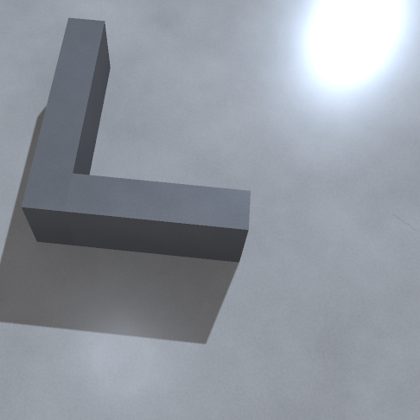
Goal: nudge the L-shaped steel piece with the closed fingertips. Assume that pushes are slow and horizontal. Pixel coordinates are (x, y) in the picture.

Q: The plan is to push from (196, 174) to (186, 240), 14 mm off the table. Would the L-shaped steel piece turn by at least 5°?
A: Yes

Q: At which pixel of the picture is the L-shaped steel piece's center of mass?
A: (106, 164)

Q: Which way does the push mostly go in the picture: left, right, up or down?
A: down
